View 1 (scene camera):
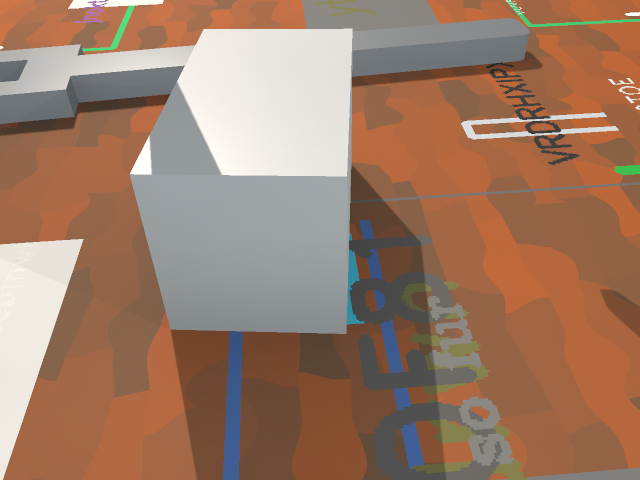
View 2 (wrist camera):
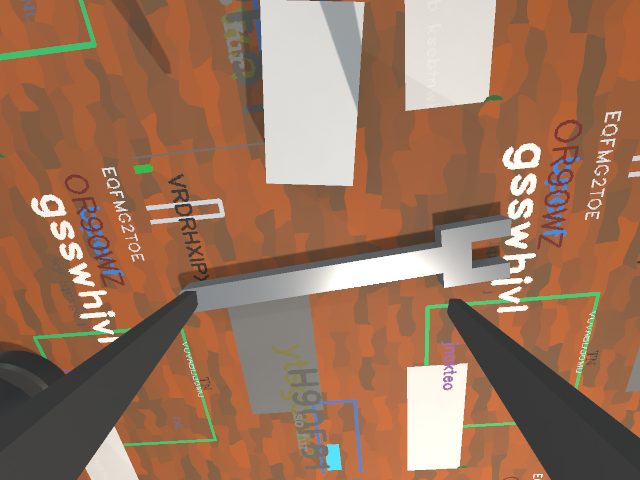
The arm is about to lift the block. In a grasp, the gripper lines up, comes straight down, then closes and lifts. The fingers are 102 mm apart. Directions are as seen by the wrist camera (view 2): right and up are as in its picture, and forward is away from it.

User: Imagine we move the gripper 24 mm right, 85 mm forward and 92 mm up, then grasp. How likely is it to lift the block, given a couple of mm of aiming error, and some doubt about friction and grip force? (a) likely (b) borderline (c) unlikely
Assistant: c
